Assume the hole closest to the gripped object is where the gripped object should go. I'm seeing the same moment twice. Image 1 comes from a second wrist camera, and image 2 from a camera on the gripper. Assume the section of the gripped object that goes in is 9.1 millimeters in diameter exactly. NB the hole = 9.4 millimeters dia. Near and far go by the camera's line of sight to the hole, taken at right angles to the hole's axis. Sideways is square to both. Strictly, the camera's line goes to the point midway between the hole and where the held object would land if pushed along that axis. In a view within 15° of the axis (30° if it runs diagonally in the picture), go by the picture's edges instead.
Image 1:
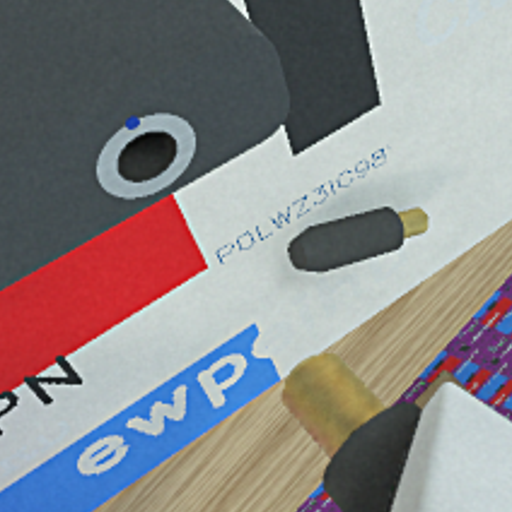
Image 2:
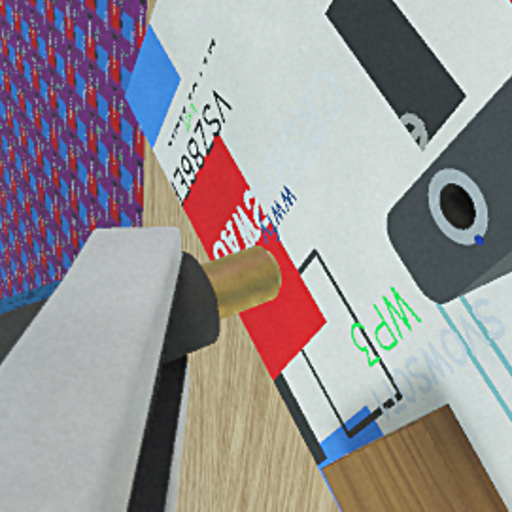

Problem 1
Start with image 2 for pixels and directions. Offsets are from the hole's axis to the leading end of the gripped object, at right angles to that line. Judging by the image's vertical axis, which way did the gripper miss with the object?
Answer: Up

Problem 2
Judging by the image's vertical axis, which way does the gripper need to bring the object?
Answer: Down

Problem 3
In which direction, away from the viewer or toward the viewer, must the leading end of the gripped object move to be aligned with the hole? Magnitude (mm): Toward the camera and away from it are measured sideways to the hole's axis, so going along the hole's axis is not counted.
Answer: away, 1.8 mm

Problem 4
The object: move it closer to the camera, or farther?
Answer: Farther

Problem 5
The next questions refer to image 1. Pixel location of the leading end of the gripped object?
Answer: (305, 373)

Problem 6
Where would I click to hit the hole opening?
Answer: (147, 156)

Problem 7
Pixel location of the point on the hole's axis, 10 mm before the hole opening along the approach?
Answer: (181, 196)

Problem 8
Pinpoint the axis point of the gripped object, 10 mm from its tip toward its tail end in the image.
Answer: (352, 426)

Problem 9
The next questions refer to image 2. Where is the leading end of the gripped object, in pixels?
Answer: (270, 269)

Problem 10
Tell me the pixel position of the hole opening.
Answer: (457, 206)

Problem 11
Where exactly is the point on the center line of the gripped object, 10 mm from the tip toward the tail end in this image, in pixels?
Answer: (218, 289)

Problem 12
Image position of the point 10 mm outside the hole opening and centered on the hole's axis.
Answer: (420, 221)

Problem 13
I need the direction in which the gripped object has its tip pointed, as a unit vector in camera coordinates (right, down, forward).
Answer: [0.85, -0.20, 0.49]

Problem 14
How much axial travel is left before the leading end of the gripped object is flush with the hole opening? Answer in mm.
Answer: 45.0 mm

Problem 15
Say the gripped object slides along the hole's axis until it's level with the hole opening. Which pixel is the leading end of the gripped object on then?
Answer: (459, 196)

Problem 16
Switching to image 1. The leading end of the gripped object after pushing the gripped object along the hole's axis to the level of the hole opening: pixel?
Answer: (136, 168)
